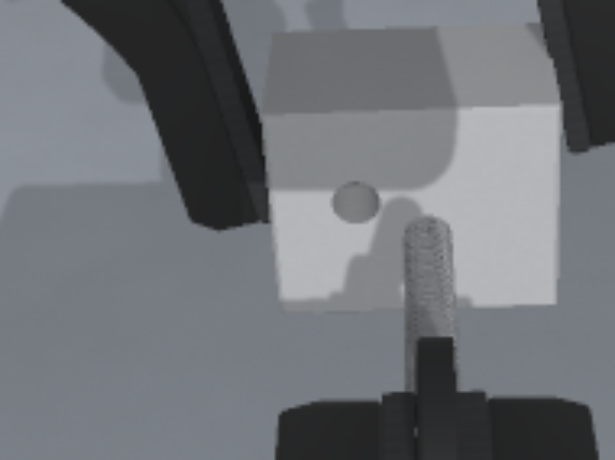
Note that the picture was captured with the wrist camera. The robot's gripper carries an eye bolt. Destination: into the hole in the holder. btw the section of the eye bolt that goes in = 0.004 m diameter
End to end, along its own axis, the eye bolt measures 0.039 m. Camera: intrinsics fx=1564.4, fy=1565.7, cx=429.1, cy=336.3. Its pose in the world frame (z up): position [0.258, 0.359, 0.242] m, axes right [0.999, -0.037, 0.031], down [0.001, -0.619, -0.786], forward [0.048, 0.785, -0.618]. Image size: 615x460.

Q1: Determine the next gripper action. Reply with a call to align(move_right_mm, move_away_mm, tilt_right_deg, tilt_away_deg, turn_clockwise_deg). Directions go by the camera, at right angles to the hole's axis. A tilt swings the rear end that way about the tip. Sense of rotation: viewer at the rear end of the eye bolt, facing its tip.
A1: align(-6.1, 6.7, 0, 0, 0)
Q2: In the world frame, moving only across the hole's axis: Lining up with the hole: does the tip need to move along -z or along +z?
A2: -z
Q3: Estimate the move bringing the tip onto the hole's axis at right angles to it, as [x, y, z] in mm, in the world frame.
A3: [-6.0, -0.3, -6.8]
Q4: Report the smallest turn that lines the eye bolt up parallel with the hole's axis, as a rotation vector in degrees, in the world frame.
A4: [0, 0, 0]
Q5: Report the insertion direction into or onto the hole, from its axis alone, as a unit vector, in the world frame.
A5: [0.02, 1.00, -0.05]
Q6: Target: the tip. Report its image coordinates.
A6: [427, 235]
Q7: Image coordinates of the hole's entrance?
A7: [356, 203]
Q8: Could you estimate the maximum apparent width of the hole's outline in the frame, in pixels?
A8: 48
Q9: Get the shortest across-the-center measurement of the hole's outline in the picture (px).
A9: 42
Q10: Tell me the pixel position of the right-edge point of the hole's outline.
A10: [380, 203]
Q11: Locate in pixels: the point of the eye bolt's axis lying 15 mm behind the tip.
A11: [431, 342]
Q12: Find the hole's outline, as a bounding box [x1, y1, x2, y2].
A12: [332, 182, 380, 223]
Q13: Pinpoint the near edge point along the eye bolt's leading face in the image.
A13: [427, 214]
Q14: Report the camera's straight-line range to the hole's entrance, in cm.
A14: 14.4 cm
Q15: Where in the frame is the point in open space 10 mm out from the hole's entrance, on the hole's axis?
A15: [354, 261]
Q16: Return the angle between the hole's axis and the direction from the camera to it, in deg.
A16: 30.2
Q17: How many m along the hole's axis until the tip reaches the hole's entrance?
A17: 0.017 m
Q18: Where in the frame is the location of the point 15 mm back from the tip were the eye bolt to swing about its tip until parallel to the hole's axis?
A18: [431, 342]
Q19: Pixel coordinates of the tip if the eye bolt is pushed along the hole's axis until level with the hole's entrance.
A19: [424, 138]
